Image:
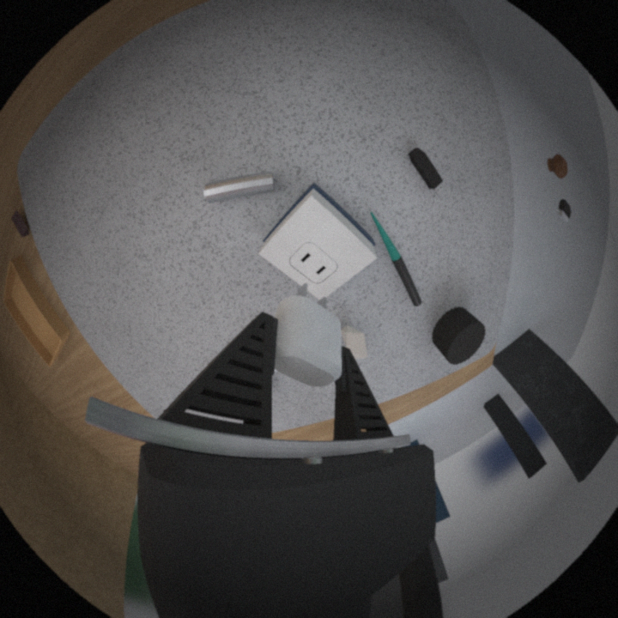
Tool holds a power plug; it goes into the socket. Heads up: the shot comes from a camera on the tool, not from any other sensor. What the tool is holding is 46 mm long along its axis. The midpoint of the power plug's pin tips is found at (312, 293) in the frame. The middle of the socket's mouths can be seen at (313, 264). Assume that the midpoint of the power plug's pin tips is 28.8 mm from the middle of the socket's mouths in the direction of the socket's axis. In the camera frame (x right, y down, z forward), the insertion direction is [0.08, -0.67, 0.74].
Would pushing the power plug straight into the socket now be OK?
No. Shift the power plug 1 mm left. Then guide it straight in.

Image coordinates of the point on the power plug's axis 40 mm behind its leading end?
(305, 359)

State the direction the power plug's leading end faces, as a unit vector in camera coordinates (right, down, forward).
[0.08, -0.69, 0.72]

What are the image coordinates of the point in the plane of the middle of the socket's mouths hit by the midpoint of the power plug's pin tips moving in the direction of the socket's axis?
(315, 264)
